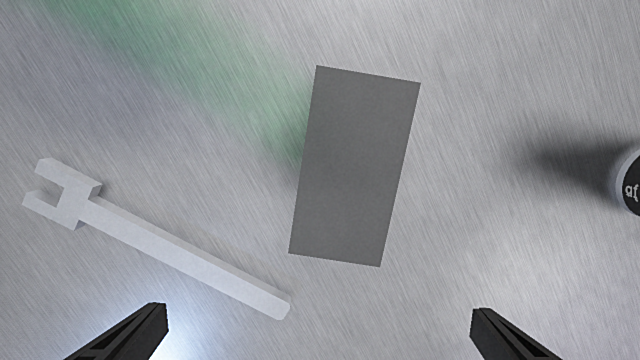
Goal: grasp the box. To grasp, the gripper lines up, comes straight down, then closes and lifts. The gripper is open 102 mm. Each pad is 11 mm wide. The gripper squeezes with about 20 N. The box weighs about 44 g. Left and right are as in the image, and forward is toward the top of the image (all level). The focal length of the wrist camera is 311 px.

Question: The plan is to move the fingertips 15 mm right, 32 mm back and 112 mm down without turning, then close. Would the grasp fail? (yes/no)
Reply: yes

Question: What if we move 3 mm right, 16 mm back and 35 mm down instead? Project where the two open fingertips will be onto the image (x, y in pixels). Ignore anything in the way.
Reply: [215, 299] and [437, 303]

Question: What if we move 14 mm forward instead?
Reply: [163, 279] and [474, 284]

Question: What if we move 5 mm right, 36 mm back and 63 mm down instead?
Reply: [238, 300] and [419, 303]
